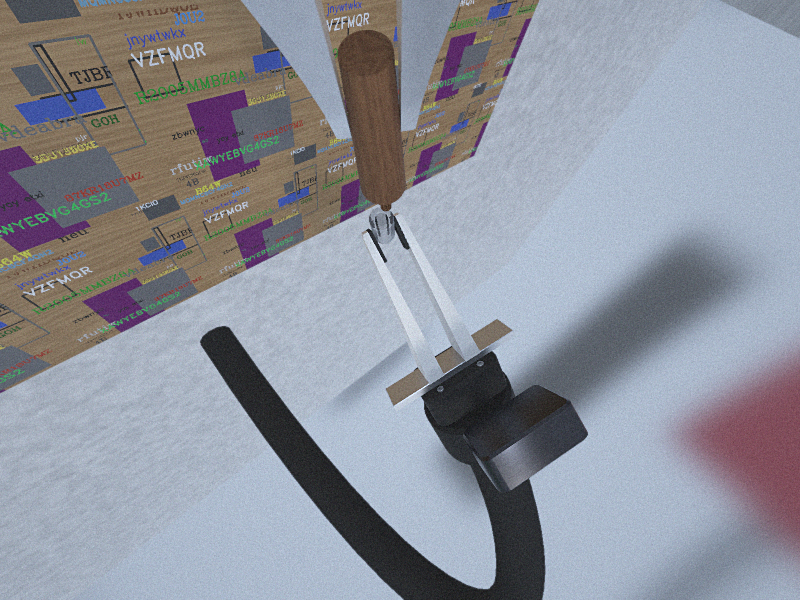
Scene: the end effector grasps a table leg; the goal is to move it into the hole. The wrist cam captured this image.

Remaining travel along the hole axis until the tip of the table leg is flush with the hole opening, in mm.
6.8 mm
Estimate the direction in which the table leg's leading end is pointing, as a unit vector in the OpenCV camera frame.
[0.04, 0.21, 0.98]
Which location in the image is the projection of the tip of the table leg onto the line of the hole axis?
(380, 214)
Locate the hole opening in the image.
(381, 218)
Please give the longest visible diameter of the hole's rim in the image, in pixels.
13 px
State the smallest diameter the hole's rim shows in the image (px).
13 px
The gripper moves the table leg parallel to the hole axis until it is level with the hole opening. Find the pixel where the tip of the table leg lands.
(386, 211)
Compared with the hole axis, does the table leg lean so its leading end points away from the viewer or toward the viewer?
toward
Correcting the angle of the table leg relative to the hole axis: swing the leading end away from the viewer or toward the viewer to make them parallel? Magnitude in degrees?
away, 4°
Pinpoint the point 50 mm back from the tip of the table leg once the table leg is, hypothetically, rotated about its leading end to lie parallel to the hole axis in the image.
(379, 154)
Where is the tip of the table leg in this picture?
(386, 206)
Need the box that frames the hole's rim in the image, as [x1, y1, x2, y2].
[374, 212, 388, 225]
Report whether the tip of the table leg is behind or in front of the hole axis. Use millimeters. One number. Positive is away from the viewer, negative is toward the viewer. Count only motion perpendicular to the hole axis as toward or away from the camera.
3.6
